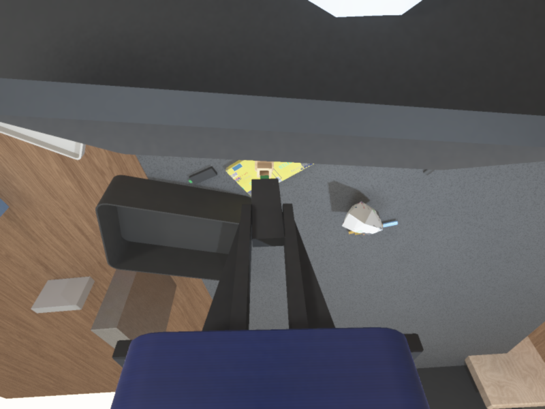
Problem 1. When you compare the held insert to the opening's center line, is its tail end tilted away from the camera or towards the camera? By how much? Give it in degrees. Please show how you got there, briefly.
If it were straight, the held insert would be seen about 39° from end-on
It's seen about 40° from end-on
Its tail end leans 40 - 39 = 1° away from the camera, so its tip points towards the camera
Answer: 1° away

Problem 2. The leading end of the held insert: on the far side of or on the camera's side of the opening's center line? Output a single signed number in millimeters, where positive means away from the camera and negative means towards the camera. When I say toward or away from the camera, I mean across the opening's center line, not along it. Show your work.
Tip at [264, 177], opening at [264, 173]
Gap along the axis ≈ 9.5 mm
Pushed straight in, it lands at [264, 167]
Its miss has a component of 5.5 px towards the camera
Scale that way ≈ 1.3 px/mm
Offset = 5.5 / 1.3 = 4.2 mm
Answer: -4.2

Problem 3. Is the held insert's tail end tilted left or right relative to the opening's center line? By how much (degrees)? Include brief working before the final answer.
Tip at [264, 177]
30 mm back along its center line: [266, 215]
If it were straight, that would be at [264, 214]
The difference has a component of 2.2 px right
At about 1.96 px/mm, that's 2.2 / 1.96 = 1.1 mm
Its tail end leans asin(1.1 / 30) = 2° that way, so its tip points left
Answer: 2° right

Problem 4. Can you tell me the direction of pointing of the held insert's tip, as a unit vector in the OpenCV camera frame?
[-0.06, -0.71, 0.70]

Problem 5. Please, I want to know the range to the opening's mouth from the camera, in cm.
18.2 cm

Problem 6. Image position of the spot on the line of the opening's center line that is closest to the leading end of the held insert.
[264, 183]
